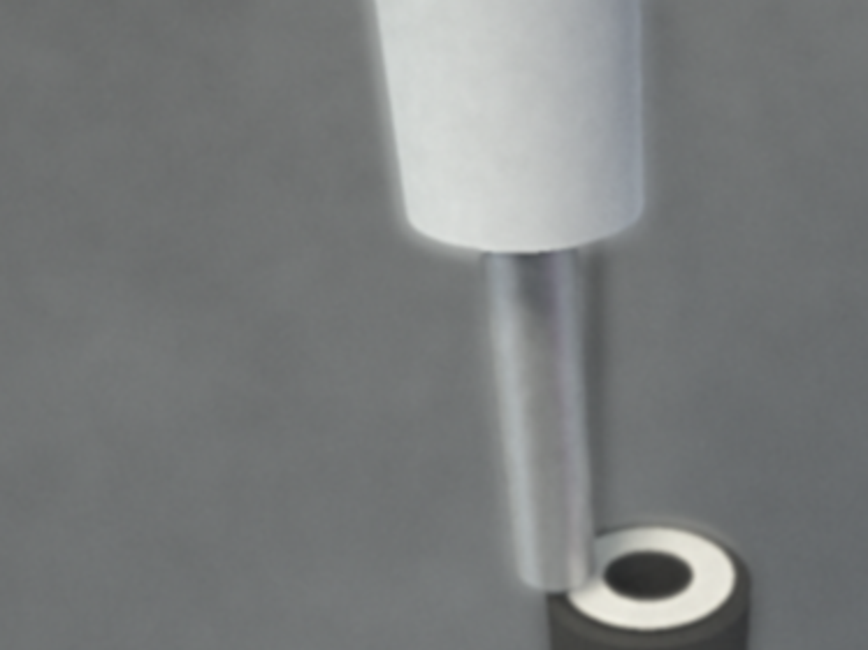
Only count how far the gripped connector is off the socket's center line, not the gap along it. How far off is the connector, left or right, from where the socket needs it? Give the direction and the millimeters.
4.5 mm left
